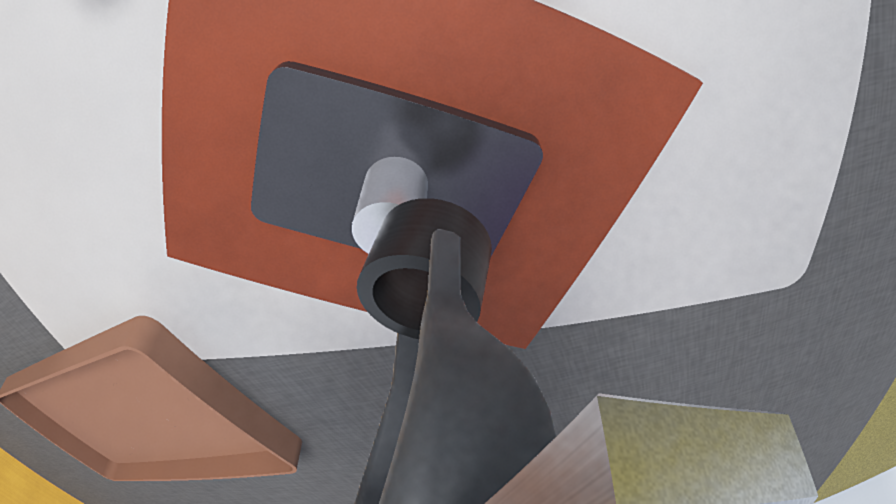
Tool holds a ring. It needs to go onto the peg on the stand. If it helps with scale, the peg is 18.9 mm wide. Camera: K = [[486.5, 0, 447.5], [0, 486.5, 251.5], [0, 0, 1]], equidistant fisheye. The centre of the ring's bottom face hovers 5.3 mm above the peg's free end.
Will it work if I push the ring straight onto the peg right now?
Not yet. Tilt the ring's tail end 9° to the right and 4° nearer to the camera, pivoting on its leading end. Move the ring 12 mm to the left and 3 mm further from the camera. Then slide it straight on.
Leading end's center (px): (435, 243)
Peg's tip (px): (387, 232)
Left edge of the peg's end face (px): (351, 228)
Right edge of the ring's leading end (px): (490, 256)
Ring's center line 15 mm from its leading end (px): (421, 286)
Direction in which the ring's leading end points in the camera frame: [0.19, -0.67, 0.71]
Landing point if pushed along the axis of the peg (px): (436, 230)
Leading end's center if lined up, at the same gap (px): (385, 245)
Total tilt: 10°
